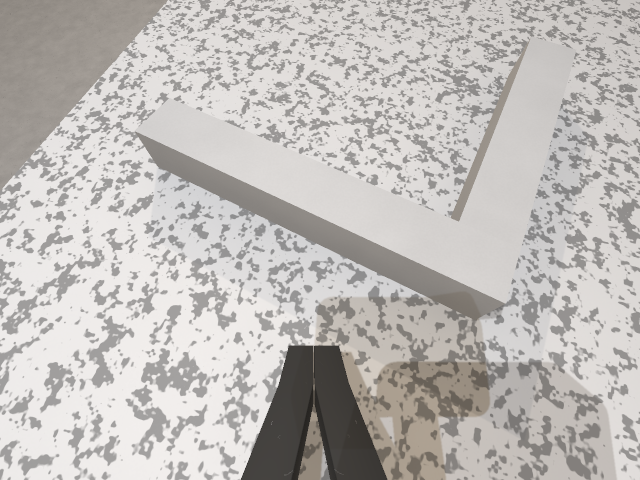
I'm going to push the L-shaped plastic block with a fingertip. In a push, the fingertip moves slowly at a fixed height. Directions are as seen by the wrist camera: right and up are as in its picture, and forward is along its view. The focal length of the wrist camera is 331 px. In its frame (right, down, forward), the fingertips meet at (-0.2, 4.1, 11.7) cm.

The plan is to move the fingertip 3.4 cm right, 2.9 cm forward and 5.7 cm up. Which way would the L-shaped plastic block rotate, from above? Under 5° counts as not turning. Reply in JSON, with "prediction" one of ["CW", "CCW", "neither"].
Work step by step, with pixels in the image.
The push goes from (313, 355) to (391, 203).
In the image, it goes mostly up.
The center of mass is at (407, 172).
The push's line passes through the center of mass.
Pushing up, through the center of mass, slides it with almost no turn.
Answer: {"prediction": "neither"}
